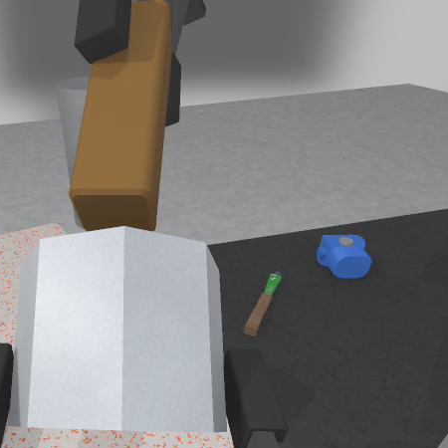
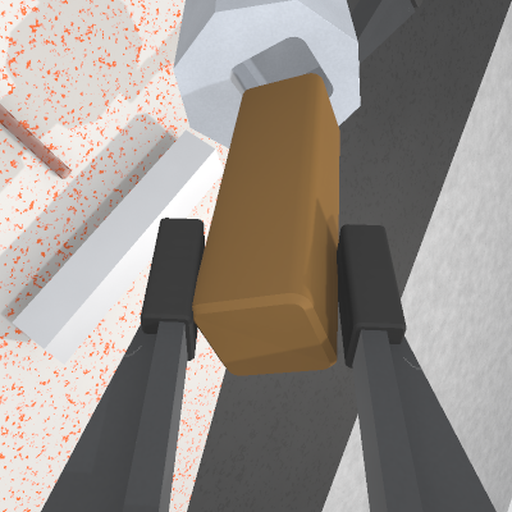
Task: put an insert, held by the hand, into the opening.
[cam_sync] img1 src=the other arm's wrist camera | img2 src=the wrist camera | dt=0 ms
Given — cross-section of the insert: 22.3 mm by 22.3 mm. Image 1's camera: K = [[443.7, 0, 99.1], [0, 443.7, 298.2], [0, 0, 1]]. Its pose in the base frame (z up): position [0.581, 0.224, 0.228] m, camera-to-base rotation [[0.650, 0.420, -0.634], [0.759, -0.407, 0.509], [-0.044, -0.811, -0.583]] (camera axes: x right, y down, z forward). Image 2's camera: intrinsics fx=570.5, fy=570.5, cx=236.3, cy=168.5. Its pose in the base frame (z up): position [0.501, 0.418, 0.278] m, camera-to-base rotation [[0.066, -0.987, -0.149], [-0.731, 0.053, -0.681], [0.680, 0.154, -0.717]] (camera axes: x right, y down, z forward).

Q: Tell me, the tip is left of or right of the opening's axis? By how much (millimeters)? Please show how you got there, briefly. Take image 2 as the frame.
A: Tip at (291, 112), opening at (281, 83)
Gap along the axis ≈ 13.6 mm
Pushed straight in, it lands at (289, 84)
Its miss has a component of 7.2 px right
Scale that way ≈ 3.45 px/mm
Offset = 7.2 / 3.45 = 2.1 mm
Final answer: 2.1 mm right
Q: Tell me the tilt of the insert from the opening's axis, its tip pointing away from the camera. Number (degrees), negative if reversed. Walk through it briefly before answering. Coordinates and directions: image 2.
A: Tip at (291, 112)
50 mm back along its center line: (274, 249)
If it were straight, that would be at (304, 256)
The difference has a component of 7.9 px towards the camera
At about 3.05 px/mm, that's 7.9 / 3.05 = 2.6 mm
Its rear end leans asin(2.6 / 50) = 3° that way, so its tip points away from the camera
Final answer: 3
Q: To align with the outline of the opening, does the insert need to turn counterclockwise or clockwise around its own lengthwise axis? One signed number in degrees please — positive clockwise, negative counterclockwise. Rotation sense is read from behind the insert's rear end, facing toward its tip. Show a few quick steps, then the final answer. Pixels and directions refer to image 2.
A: Across its tip, its midline runs from (257, 120) to (327, 104)
Matched to the opening, that would run from (260, 125) to (324, 98)
So it's rolled about 11° clockwise
Final answer: -11
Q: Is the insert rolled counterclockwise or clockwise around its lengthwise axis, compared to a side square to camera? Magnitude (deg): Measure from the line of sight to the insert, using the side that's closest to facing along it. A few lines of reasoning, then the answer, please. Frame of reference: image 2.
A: Across its tip, its midline runs from (257, 120) to (327, 104)
Square to the camera, that would run from (255, 108) to (328, 116)
So it's rolled about 24° counterclockwise
Final answer: 24° counterclockwise
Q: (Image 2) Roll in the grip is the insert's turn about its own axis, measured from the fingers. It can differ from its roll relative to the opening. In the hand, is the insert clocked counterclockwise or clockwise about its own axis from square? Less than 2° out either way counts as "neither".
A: counterclockwise
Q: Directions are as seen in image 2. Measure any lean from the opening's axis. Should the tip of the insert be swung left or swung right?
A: It should be swung left.
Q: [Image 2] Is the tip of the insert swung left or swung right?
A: It's swung right.
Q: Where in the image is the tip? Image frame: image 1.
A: (113, 215)
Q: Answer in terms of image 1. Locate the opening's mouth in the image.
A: (117, 263)
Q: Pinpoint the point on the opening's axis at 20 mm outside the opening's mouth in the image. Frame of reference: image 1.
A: (118, 198)
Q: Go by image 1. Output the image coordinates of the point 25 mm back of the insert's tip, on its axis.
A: (123, 144)
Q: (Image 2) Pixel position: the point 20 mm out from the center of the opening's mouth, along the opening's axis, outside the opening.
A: (285, 126)
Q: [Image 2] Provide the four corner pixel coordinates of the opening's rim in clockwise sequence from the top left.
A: (223, 71), (298, 31), (338, 94), (266, 128)
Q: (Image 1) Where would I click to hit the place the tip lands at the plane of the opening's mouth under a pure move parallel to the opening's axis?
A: (112, 261)
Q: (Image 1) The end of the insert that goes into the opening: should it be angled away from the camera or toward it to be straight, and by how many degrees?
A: Away from the camera, 5°
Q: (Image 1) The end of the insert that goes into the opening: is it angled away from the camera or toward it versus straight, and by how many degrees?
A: Toward the camera, 5°
